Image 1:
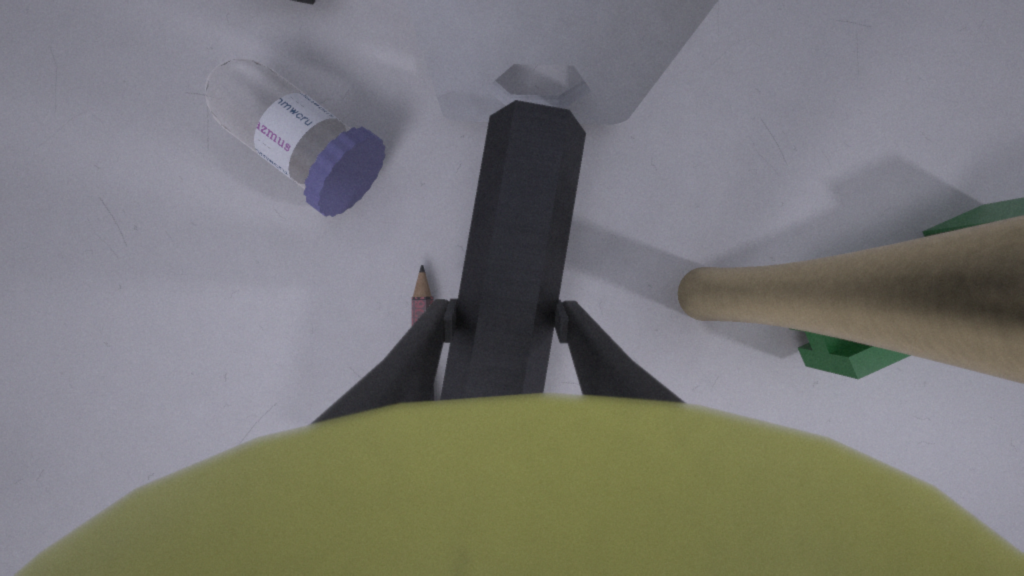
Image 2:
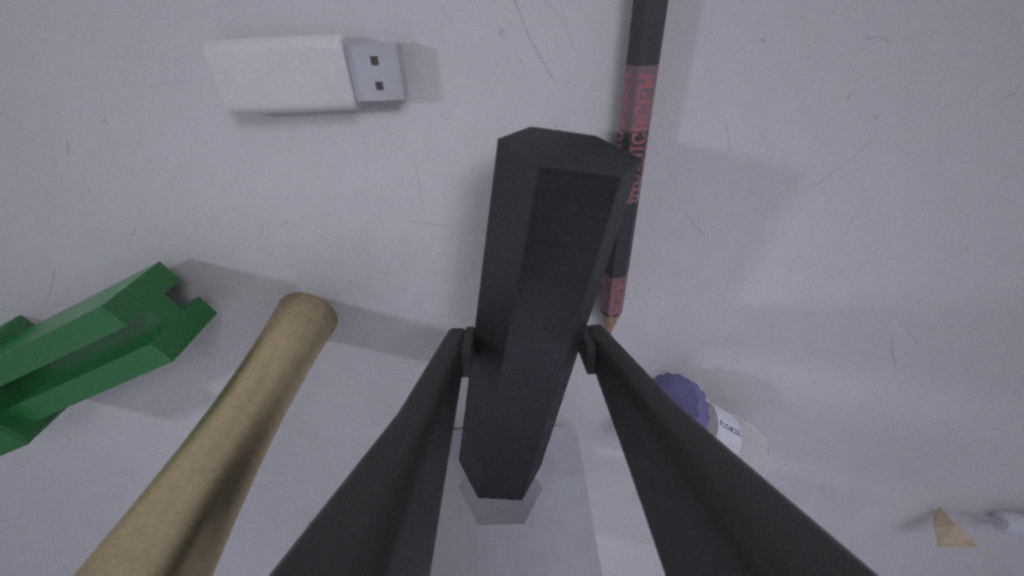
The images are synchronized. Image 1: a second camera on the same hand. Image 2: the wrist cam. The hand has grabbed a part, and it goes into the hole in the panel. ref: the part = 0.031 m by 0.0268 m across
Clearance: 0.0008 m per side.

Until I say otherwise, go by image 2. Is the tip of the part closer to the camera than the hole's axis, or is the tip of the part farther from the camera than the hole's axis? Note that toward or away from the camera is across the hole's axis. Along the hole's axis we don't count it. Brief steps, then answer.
Image 2: tip at (500, 463), hole at (501, 485)
Image 1: tip at (538, 124), hole at (538, 90)
Let g be the gap along the axis, d the offset away from image 2's camera, and s the offset to the right in image 2
s ≈ 0.0 mm
In image 2 it looks 7.4 mm out along the axis: 0.49 g + 0.87 d = 7.4
In image 1 it looks 9.8 mm out along the axis: 0.9 g + 0.44 d - 0.02 s = 9.8
Solving: g = 9.3 mm, d = 3.3 mm
Answer: Farther
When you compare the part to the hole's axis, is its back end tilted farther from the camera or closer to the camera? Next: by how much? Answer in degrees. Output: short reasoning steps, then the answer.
Tip at (500, 463)
50 mm back along its center line: (520, 371)
If it were straight, that would be at (494, 368)
The difference has a component of 2.9 px closer to the camera
At about 2.44 px/mm, that's 2.9 / 2.44 = 1.2 mm
Its back end leans asin(1.2 / 50) = 1° that way, so its tip points farther from the camera
Answer: Closer, 1°
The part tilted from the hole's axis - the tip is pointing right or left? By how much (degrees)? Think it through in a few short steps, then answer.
Tip at (500, 463)
50 mm back along its center line: (520, 371)
If it were straight, that would be at (494, 368)
The difference has a component of 25.7 px right
At about 3.29 px/mm, that's 25.7 / 3.29 = 7.8 mm
Its back end leans asin(7.8 / 50) = 9° that way, so its tip points left
Answer: Left, 9°
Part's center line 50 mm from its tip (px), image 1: (511, 280)
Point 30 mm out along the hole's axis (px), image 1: (537, 187)
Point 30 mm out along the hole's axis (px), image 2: (498, 436)
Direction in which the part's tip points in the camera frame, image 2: [-0.14, 0.81, 0.57]
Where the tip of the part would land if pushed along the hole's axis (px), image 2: (501, 477)
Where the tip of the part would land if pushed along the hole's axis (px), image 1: (538, 95)
